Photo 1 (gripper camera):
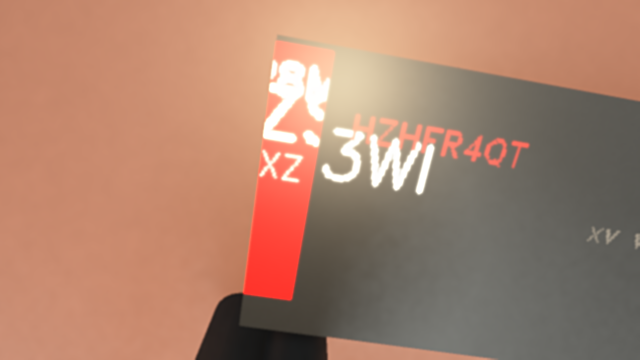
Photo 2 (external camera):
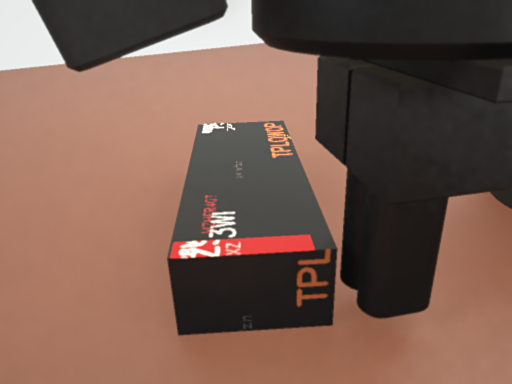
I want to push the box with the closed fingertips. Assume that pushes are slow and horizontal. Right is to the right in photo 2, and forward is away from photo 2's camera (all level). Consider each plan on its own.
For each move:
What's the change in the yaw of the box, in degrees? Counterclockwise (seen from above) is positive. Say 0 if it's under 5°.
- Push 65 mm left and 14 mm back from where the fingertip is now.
-34
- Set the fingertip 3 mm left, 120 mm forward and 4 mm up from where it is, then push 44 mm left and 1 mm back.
21
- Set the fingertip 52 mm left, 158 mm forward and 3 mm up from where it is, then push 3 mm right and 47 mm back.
0
